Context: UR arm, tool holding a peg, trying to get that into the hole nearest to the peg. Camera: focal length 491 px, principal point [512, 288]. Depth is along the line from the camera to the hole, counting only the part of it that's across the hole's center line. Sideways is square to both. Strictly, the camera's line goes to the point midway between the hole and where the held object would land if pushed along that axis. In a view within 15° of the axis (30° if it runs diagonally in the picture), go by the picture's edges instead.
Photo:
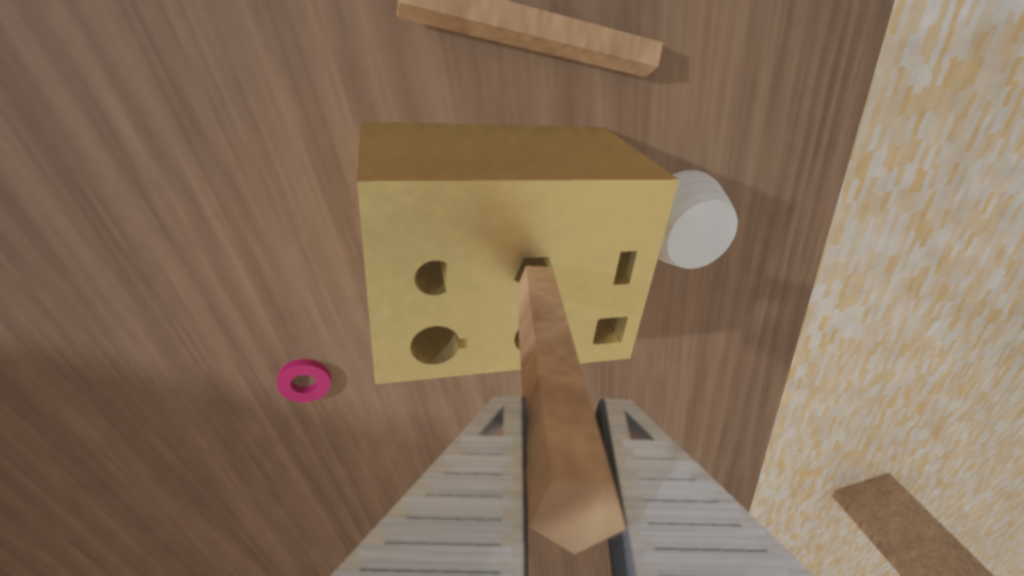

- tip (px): [538, 283]

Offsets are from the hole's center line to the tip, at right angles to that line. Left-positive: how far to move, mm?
-0.7 mm

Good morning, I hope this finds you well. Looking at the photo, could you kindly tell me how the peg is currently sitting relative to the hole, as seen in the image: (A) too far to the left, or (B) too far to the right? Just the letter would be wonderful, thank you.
A
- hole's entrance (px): [534, 272]
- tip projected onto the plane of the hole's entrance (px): [533, 274]

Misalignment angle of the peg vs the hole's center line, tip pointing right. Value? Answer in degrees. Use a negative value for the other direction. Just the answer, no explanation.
5.9

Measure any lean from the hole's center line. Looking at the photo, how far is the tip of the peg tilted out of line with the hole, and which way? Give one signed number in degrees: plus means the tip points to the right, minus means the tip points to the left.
5.9°
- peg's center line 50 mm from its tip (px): [551, 357]
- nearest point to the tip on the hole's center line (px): [539, 282]
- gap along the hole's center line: 6.1 mm

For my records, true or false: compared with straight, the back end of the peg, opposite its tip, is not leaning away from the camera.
True
